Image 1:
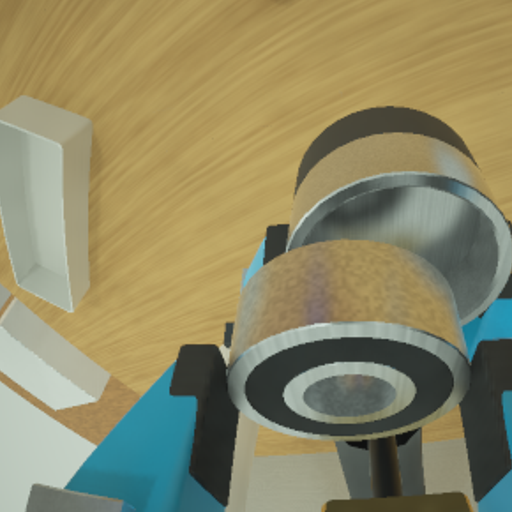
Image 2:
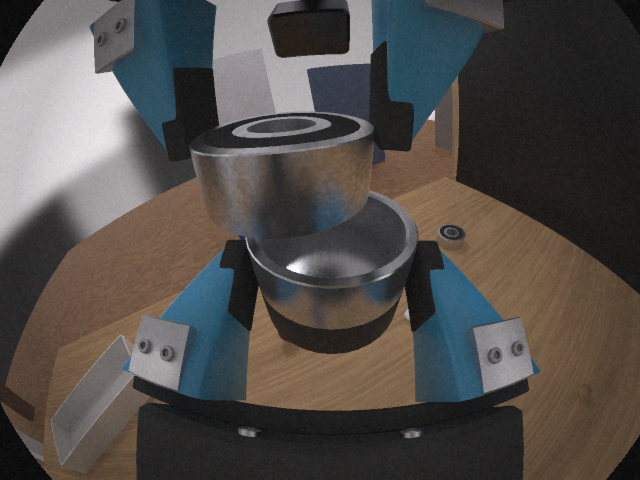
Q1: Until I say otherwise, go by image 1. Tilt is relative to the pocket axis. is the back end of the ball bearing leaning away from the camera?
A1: yes

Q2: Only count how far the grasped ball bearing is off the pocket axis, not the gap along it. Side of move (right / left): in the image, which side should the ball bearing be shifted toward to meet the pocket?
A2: Right

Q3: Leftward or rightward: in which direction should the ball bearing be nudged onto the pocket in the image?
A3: Rightward
